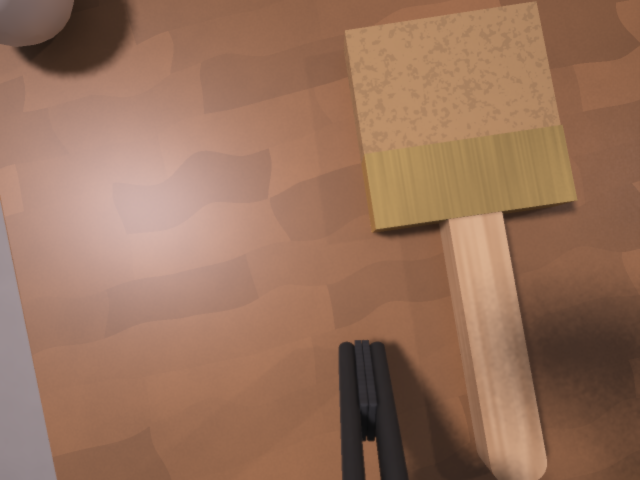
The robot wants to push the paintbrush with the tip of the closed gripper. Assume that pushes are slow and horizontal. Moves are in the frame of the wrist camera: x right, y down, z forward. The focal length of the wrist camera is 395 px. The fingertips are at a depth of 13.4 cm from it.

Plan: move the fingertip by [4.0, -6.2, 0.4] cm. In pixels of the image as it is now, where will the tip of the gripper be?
[475, 174]

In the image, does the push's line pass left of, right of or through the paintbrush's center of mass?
Through it

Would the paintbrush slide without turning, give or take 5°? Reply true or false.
true

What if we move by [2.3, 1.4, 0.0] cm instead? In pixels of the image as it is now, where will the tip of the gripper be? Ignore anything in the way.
[430, 397]

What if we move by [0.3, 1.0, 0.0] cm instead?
[371, 385]
